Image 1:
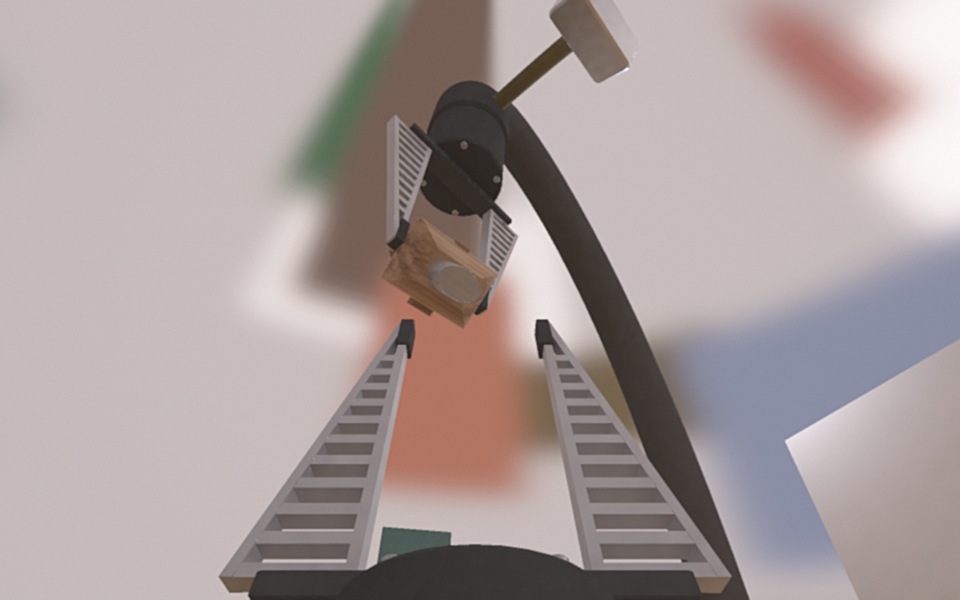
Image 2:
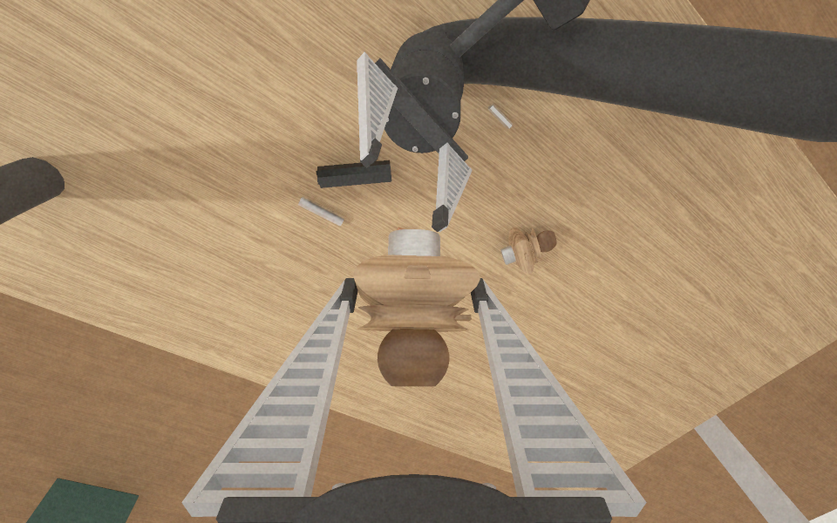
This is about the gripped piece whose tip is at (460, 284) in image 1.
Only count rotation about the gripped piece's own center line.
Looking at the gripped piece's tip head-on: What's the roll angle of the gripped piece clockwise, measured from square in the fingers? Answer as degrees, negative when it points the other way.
-5
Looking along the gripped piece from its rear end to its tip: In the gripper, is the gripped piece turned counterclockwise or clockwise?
Clockwise
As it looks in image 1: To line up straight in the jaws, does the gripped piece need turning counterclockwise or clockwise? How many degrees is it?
5 degrees clockwise
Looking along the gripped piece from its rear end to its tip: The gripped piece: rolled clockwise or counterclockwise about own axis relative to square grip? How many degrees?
5 degrees clockwise
